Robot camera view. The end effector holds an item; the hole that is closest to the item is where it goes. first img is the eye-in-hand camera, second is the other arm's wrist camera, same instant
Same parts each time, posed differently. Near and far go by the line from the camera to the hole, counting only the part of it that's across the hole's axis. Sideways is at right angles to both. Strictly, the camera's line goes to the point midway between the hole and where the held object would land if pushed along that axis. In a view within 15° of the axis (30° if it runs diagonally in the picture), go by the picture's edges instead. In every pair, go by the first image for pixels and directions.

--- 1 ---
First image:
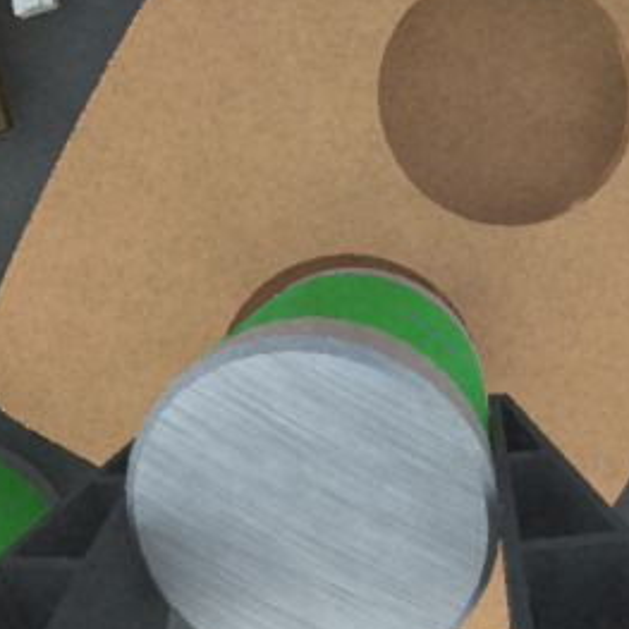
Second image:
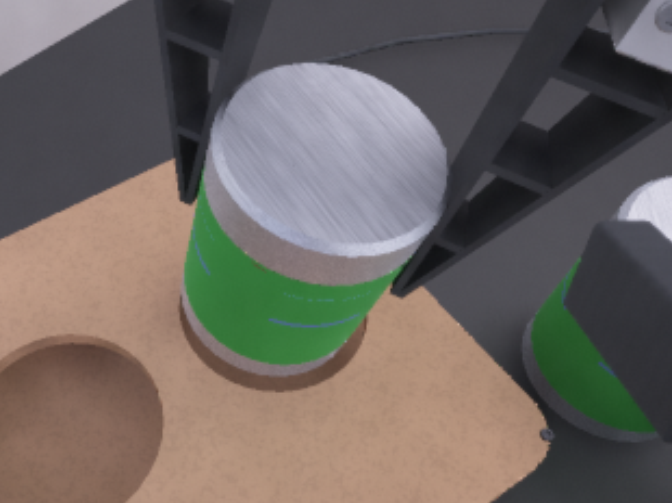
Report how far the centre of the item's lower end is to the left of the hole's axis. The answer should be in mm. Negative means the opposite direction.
-2.2

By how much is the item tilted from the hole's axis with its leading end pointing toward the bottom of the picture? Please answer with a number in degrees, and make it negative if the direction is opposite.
-0.7

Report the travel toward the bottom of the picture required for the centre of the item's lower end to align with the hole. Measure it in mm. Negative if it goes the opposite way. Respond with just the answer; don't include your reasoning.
0.1

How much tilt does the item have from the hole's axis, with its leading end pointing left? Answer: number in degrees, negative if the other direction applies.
-9.2

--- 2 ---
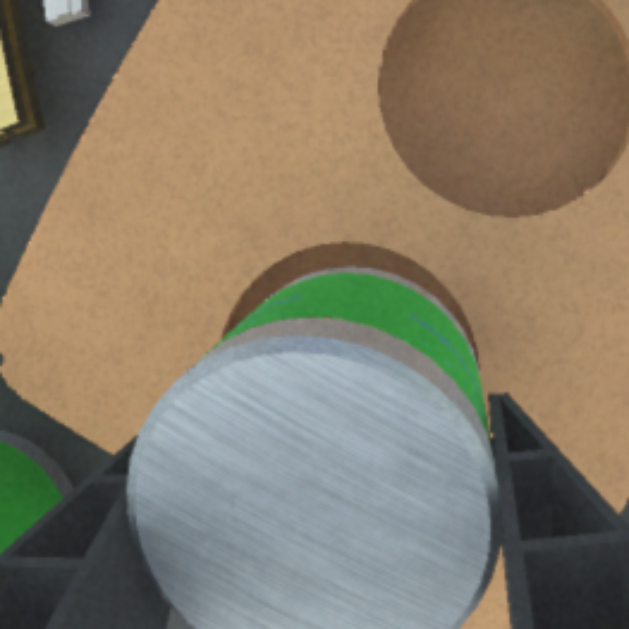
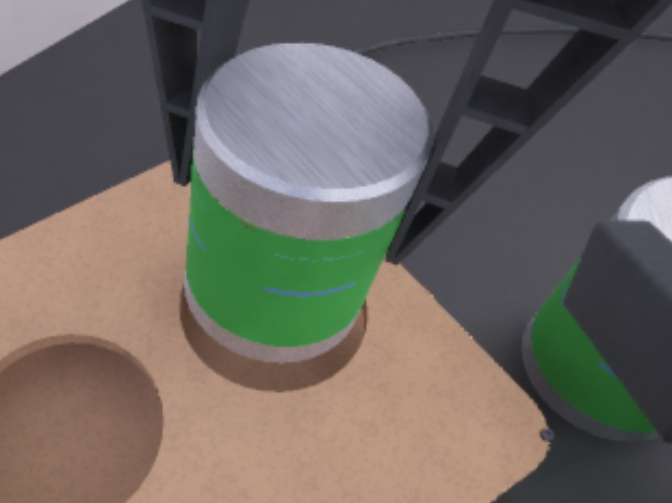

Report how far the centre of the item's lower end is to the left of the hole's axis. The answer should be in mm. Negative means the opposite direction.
-2.2

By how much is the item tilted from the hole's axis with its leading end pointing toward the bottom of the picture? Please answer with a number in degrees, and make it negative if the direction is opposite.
-5.4

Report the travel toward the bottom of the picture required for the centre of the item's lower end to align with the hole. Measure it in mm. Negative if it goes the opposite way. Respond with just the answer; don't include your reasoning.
-2.7

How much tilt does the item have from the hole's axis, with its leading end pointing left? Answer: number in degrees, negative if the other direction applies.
-2.5

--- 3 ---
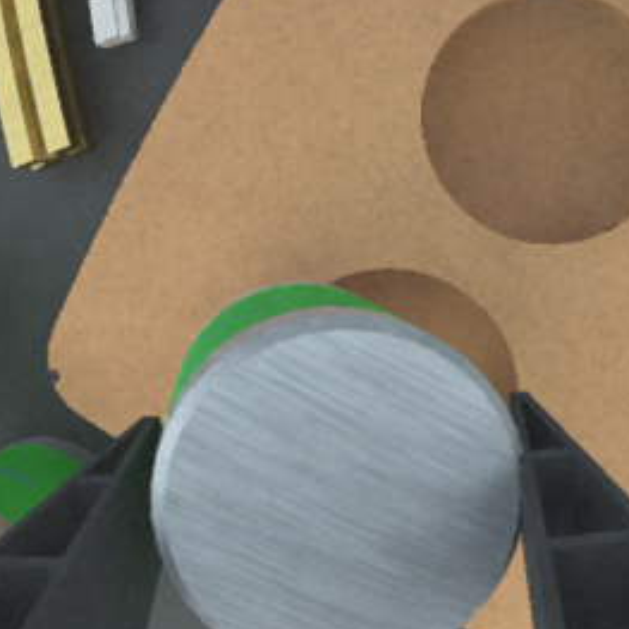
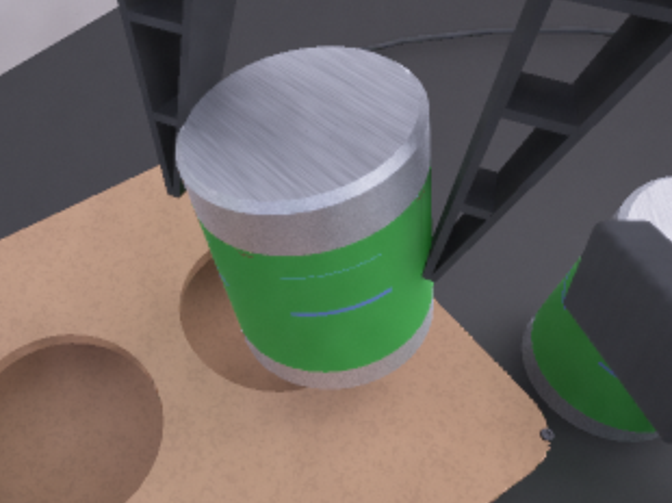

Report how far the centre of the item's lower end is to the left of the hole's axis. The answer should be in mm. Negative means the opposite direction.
20.9

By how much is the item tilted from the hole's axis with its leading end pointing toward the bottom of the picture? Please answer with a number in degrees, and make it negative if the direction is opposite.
0.6

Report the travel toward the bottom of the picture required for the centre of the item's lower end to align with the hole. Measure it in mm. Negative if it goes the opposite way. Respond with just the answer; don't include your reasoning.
0.6

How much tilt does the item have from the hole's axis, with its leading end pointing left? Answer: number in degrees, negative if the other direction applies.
15.9

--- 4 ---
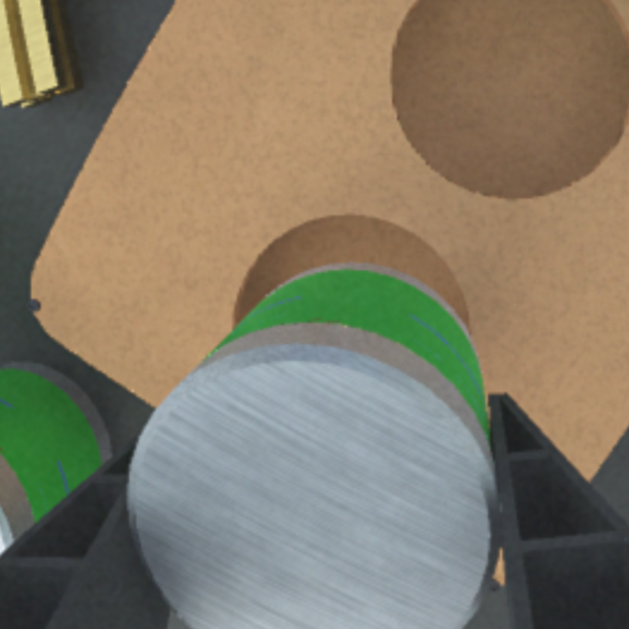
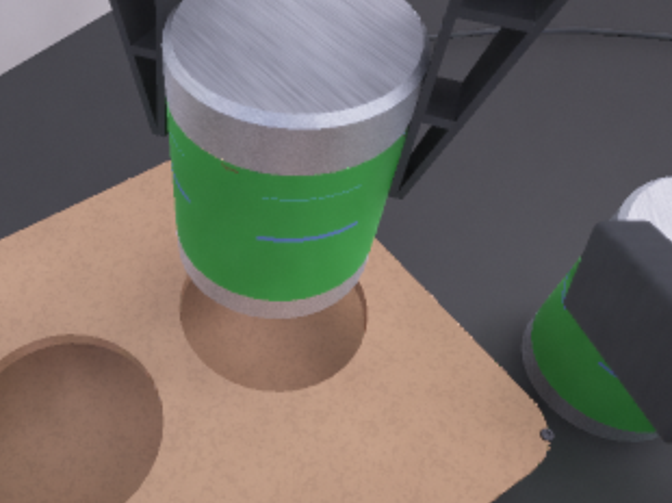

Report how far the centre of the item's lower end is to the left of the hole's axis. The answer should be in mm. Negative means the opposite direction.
-6.8

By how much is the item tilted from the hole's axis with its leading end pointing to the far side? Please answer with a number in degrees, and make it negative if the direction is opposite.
-0.9

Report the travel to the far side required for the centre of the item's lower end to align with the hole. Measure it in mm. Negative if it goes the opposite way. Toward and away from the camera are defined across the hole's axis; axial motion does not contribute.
-3.3

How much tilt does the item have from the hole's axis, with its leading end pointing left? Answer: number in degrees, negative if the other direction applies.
1.0
